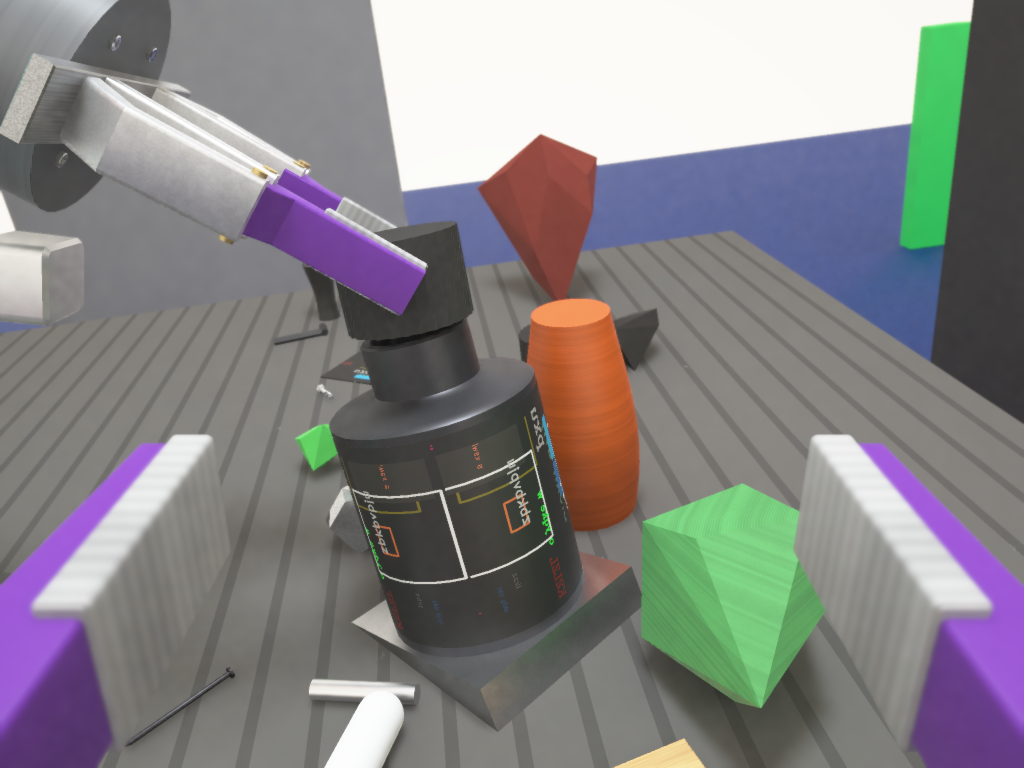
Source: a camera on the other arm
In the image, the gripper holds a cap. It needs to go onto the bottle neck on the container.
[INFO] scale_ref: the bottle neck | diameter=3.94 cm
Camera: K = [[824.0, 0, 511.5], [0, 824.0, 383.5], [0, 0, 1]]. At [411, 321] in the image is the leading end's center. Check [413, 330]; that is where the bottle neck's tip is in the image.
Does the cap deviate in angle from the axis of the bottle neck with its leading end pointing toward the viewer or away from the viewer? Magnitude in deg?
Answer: away, 0.8°
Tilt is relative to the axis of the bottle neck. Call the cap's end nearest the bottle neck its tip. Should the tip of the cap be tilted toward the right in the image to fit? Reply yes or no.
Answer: yes
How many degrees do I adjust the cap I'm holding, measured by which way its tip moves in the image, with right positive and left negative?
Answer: 3.7°
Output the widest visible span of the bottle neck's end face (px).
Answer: 106 px
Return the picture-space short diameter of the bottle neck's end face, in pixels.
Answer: 21 px
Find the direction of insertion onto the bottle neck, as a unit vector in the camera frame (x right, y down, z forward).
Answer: [0.24, 0.93, 0.29]
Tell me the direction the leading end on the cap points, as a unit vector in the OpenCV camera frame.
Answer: [0.17, 0.94, 0.30]
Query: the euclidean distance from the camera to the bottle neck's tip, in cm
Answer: 29.6 cm
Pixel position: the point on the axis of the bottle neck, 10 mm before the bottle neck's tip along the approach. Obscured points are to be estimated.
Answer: [405, 303]
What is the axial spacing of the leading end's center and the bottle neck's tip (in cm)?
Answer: 0.31 cm
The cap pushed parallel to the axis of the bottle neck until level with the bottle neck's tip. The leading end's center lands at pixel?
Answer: [413, 329]
